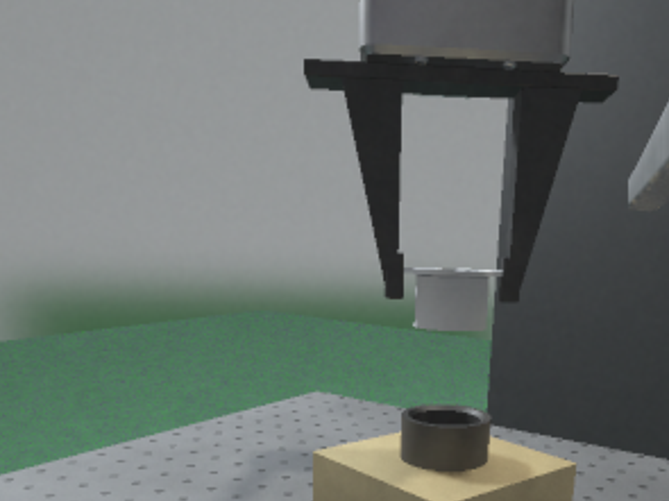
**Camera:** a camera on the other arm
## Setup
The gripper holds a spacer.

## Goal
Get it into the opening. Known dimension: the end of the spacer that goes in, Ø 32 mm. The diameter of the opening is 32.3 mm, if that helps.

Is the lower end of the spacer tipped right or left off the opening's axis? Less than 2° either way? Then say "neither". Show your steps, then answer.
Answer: Lower end at (450, 327)
20 mm back along its center line: (452, 280)
If it were straight, that would be at (452, 280)
The difference has a component of 0.1 px left
At about 2.29 px/mm, that's 0.1 / 2.29 = 0.0 mm
Its rear end leans asin(0.0 / 20) = 0° that way
Answer: neither
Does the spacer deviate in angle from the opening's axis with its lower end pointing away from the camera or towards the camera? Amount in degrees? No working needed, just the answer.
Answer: 3° towards
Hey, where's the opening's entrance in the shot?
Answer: (446, 415)
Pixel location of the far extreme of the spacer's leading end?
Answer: (450, 324)
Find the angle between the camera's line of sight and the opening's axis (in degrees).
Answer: 75
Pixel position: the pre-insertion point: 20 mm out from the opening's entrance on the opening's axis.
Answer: (448, 372)
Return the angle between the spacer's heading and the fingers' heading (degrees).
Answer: 3
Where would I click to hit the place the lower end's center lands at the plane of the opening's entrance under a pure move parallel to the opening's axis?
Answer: (446, 415)
